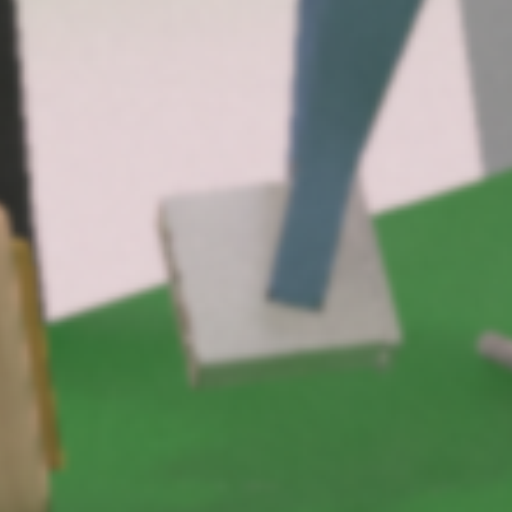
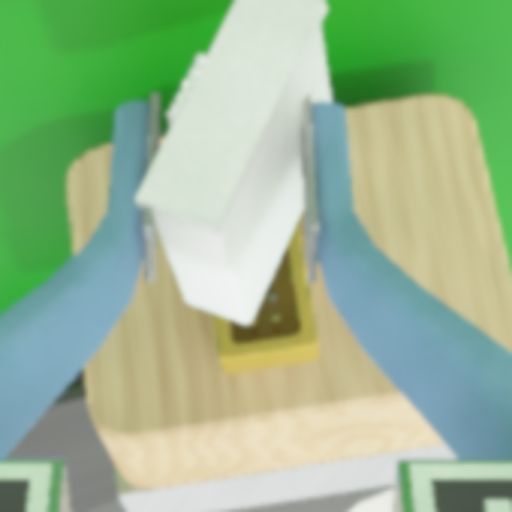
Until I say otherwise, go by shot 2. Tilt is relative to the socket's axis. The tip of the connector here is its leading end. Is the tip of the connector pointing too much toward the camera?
Yes
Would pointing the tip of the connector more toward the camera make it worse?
Yes
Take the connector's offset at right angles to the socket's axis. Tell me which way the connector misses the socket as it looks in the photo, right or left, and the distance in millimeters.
Right, 1.8 millimeters
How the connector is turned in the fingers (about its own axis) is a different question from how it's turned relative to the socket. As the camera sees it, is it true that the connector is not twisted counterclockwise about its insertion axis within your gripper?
Yes
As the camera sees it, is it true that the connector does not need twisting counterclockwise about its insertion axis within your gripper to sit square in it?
No
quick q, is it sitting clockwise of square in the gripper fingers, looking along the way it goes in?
yes
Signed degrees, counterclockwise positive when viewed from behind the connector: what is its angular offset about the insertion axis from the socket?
-32
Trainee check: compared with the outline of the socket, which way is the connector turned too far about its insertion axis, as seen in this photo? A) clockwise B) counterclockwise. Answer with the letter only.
A
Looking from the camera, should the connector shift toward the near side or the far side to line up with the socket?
Far side
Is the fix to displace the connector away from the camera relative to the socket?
Yes
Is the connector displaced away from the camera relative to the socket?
No
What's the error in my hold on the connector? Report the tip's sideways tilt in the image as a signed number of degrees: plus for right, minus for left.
3°
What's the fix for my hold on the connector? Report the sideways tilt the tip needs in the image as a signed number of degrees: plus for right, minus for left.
-3°
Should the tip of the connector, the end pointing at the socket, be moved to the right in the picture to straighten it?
No
